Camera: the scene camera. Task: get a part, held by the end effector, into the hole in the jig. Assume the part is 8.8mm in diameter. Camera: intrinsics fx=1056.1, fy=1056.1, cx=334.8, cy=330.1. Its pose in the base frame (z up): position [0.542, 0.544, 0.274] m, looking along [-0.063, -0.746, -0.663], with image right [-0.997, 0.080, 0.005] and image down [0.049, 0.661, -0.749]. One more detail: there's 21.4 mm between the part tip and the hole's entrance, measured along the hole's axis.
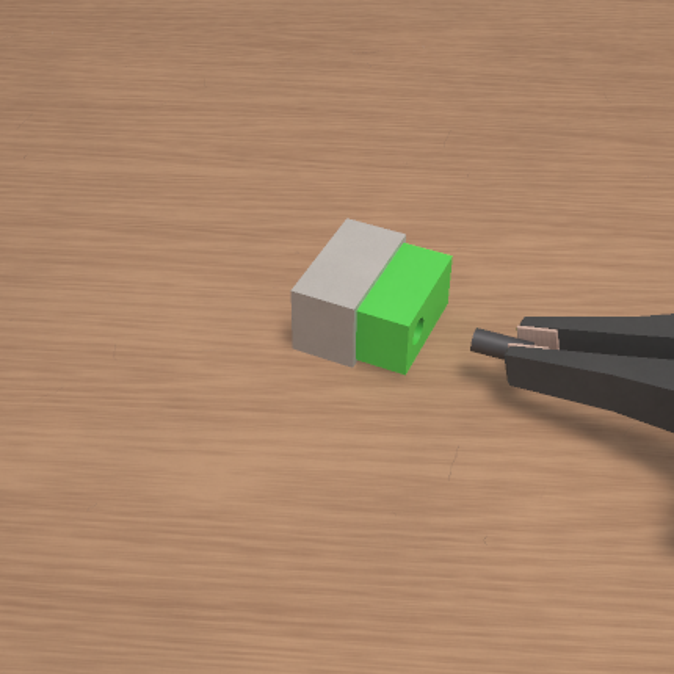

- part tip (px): (474, 339)
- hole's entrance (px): (418, 331)
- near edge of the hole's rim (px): (414, 330)
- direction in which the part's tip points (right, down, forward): [-0.92, -0.24, 0.31]
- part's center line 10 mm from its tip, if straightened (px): (500, 347)
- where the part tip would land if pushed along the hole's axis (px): (418, 323)

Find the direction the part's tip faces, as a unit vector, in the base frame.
[0.89, -0.46, -0.03]

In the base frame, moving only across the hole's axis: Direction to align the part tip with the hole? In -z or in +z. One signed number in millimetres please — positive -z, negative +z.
4.0

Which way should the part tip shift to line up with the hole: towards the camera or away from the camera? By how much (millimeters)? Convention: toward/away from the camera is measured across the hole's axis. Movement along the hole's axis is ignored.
Hard to tell from this view: probably between 1.0 mm away and 12.0 mm away. A closer look or another angle would help.

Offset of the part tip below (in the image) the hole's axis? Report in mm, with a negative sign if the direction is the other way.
-2.9

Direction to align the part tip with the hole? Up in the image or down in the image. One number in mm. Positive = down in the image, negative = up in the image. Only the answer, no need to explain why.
2.9

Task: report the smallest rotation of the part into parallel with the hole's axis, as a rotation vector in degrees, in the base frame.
[-1, -1, -2]

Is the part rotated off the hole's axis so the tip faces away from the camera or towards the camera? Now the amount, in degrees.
0°
